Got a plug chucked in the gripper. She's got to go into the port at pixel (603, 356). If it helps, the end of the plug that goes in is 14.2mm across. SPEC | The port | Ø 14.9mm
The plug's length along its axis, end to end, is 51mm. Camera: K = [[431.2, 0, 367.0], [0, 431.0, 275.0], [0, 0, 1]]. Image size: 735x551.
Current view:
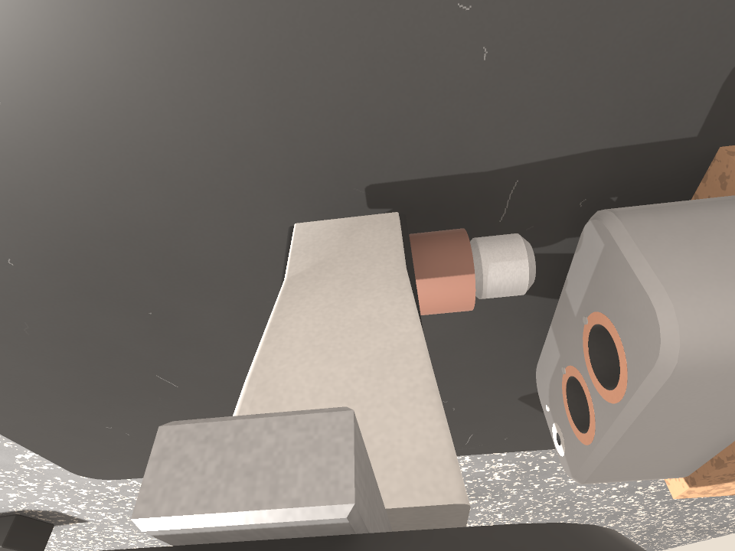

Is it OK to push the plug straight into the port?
Not yet. Move the plug 22.7 mm toward the bottom of the picture and 3.2 mm away from the viewer. Then slide it straight in.
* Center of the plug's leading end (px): [528, 263]
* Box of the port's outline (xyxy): [588, 324, 620, 390]
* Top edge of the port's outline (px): [597, 324]
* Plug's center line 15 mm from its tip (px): [462, 269]
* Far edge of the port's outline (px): [588, 354]
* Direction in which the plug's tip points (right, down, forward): [0.99, -0.10, -0.07]
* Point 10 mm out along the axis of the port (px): [558, 360]
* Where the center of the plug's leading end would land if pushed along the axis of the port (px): [593, 256]
